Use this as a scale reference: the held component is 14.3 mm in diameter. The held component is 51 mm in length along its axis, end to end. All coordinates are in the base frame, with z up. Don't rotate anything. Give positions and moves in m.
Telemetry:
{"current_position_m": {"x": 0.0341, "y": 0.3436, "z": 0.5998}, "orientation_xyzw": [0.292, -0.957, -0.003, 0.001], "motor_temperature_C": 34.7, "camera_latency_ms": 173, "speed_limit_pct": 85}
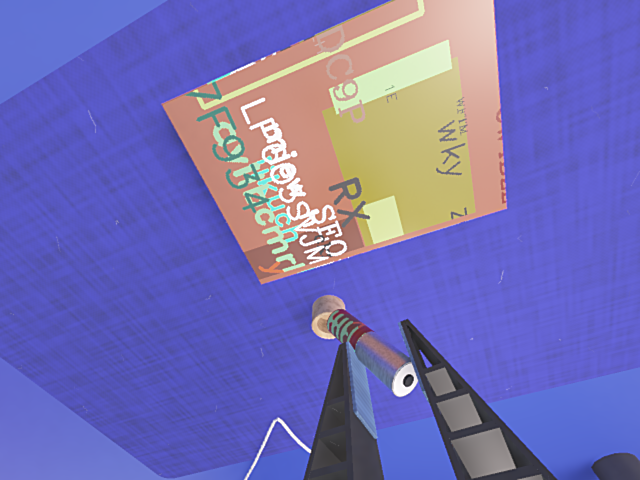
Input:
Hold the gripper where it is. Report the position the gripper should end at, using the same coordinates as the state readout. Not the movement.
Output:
{"x": 0.0341, "y": 0.3436, "z": 0.5998}
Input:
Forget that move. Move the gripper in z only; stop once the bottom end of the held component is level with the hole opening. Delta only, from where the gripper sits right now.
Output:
{"x": 0.0000, "y": 0.0000, "z": -0.0147}
